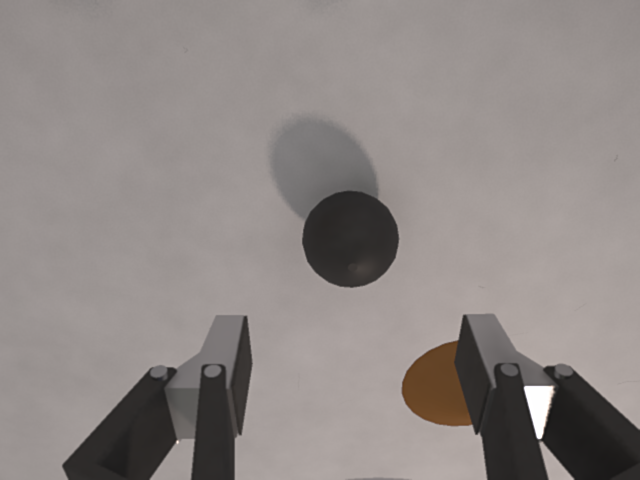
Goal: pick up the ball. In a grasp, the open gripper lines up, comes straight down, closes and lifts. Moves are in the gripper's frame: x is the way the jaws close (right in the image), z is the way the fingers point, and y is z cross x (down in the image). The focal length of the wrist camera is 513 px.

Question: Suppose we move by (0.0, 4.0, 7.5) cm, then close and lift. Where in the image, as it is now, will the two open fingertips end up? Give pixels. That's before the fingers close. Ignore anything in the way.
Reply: (274, 293) and (414, 292)

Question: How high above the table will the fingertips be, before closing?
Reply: 2.8 cm

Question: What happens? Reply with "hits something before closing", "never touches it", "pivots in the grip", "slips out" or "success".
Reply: slips out
